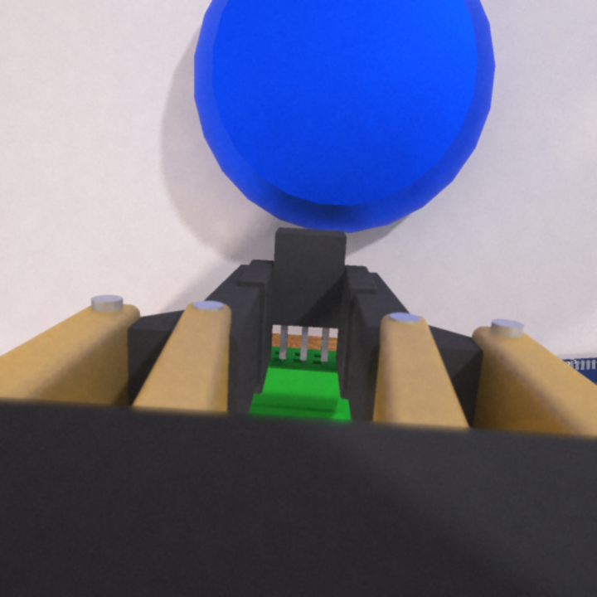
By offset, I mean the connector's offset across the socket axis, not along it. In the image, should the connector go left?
Yes
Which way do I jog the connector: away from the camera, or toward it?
away
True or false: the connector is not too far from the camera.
True
